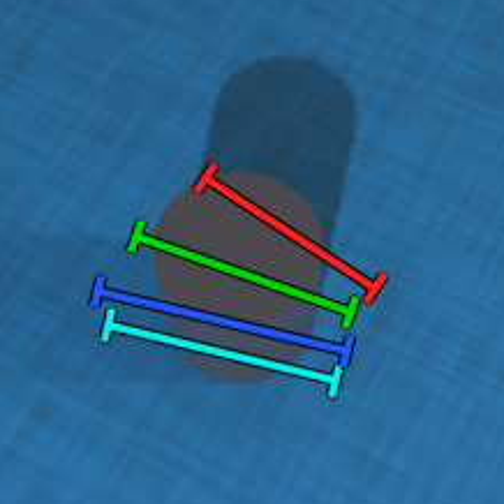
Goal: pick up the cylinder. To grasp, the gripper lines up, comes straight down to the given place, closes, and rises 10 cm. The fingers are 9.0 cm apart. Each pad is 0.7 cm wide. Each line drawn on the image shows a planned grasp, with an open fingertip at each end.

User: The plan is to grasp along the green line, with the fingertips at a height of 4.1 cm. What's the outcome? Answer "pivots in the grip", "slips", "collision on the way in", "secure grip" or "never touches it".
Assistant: secure grip
